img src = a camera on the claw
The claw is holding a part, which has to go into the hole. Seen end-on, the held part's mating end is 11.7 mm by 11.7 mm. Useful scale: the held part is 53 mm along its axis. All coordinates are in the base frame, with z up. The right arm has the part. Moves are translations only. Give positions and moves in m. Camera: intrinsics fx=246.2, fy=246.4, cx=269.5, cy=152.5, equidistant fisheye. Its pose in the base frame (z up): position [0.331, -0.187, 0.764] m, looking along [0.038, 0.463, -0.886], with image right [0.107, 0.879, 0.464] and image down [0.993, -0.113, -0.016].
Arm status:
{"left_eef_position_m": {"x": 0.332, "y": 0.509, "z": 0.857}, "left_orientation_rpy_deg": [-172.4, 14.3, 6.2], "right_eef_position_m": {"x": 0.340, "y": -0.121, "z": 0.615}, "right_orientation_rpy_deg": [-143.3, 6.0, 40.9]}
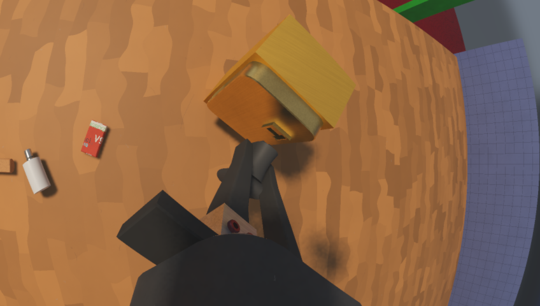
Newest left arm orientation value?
[-172.4, 14.3, 6.2]
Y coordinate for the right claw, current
-0.121
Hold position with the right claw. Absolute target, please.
{"x": 0.340, "y": -0.121, "z": 0.615}
